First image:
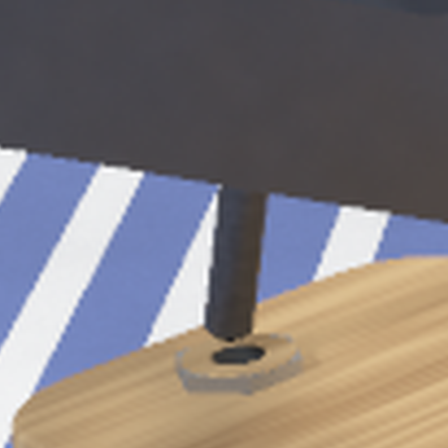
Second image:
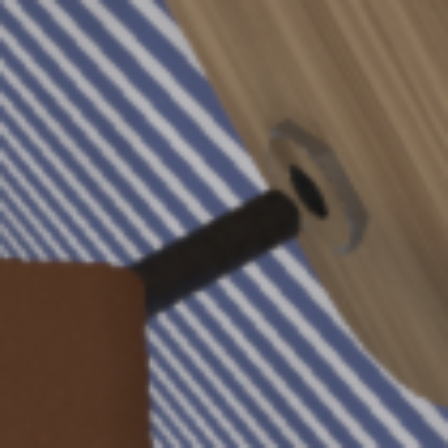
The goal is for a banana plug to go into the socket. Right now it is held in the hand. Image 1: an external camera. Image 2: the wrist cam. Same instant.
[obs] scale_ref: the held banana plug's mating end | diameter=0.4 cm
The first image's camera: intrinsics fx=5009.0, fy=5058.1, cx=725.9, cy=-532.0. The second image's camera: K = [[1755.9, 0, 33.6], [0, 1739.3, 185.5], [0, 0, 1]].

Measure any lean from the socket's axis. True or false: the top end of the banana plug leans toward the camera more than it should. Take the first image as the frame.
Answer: True
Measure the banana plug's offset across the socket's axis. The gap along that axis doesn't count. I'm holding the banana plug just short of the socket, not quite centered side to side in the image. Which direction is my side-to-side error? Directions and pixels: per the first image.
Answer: Leftward.
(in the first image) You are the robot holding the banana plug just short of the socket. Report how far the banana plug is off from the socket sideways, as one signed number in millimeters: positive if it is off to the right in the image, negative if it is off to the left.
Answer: -0.7 mm
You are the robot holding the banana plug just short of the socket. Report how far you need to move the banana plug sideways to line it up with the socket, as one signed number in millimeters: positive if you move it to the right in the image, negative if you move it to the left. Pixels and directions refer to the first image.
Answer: +0.7 mm
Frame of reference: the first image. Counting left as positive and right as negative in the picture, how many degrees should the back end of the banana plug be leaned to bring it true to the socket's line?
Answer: 11°
